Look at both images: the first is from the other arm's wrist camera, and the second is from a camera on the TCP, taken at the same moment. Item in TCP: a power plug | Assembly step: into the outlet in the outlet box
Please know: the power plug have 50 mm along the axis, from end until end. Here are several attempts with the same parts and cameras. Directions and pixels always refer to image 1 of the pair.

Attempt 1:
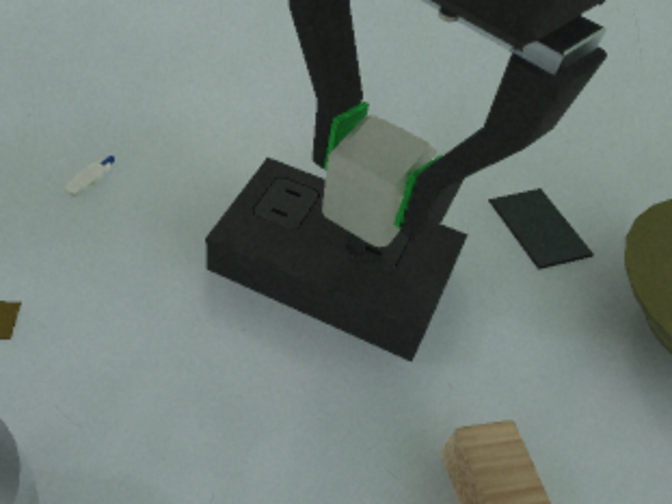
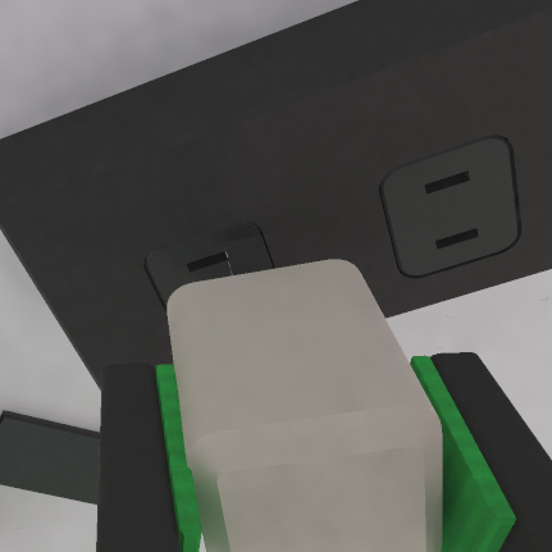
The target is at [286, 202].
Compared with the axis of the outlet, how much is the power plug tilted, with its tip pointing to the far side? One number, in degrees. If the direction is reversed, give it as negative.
7

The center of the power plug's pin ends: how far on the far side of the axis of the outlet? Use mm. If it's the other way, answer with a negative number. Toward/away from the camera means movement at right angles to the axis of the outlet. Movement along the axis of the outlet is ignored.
-12

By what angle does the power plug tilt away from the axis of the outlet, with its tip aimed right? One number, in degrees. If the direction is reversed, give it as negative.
2

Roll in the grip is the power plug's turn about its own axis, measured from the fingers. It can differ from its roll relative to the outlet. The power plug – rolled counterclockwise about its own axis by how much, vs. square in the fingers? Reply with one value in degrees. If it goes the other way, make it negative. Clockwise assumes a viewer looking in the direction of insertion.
12

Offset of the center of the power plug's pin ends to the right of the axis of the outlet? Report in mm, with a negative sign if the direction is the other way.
33
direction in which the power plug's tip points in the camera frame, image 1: [0.04, 0.52, 0.85]

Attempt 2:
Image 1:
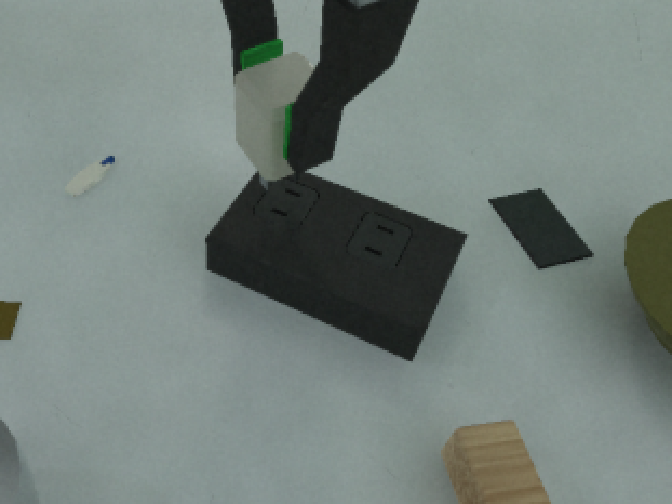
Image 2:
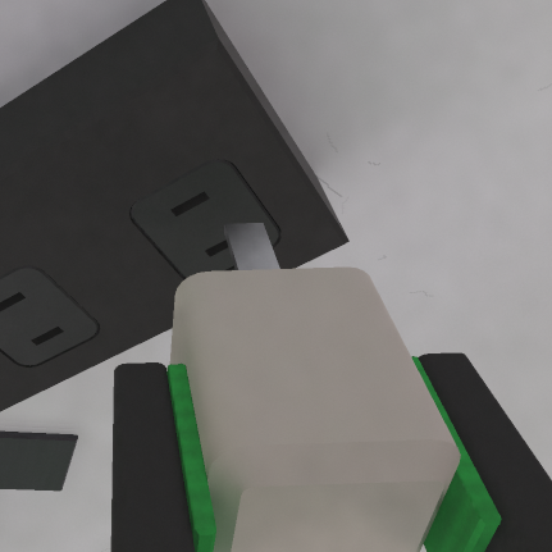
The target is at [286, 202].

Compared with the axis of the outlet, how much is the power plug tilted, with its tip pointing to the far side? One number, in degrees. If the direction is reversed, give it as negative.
4

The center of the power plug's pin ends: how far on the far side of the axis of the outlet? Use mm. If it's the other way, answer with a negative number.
1

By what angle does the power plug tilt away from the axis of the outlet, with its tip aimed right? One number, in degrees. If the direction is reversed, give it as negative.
2

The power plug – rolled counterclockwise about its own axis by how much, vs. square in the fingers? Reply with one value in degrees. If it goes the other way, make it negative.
0

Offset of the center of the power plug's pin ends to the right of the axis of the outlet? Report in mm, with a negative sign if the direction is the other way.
-4
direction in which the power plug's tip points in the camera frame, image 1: [0.02, 0.56, 0.83]
